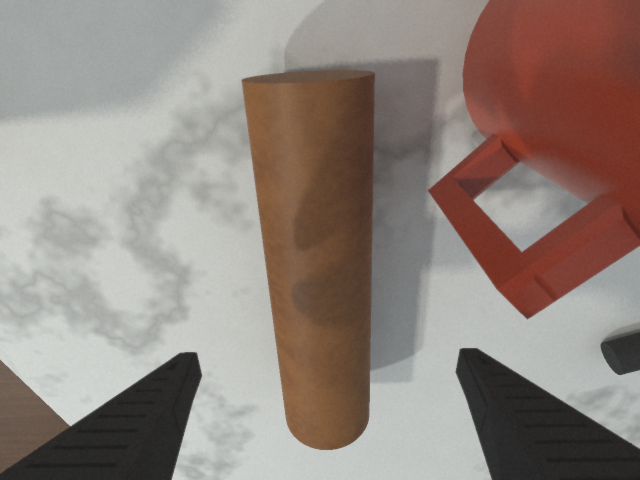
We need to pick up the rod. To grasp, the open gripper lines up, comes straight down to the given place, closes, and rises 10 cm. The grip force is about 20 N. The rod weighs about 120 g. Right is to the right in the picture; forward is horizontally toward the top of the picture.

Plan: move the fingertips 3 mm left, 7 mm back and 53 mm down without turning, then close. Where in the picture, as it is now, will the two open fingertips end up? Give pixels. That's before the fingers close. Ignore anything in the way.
[231, 280] and [406, 277]

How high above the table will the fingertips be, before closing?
18 mm

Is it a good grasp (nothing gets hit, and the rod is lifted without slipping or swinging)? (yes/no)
yes
